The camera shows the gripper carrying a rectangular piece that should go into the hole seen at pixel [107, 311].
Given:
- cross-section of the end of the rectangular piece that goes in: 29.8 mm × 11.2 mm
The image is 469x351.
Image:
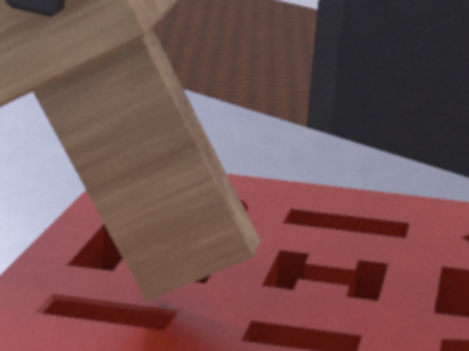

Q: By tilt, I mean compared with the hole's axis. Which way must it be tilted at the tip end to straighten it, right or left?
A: left

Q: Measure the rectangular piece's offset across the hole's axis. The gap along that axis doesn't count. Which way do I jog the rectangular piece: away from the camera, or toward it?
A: toward

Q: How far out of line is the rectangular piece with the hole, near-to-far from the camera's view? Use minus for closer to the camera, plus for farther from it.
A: +4.8 mm

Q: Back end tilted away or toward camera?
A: away

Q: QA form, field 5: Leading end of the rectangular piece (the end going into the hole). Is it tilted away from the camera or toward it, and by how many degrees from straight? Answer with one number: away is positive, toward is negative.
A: -3°

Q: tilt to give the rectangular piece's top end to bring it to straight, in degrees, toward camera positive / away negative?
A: +3°

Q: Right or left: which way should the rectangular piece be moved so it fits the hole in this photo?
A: left
